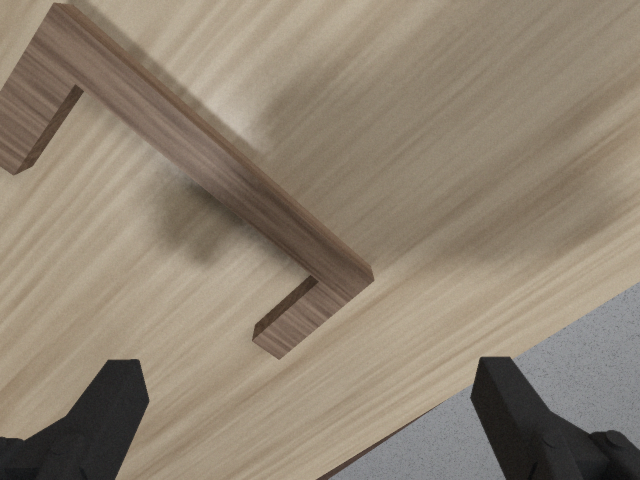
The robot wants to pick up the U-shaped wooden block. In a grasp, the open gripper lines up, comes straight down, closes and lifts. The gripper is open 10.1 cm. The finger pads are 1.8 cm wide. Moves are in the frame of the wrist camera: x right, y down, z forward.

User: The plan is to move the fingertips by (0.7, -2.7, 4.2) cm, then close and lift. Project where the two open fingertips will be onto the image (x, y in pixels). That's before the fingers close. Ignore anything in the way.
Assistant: (206, 279) and (453, 278)

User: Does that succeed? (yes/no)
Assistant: yes
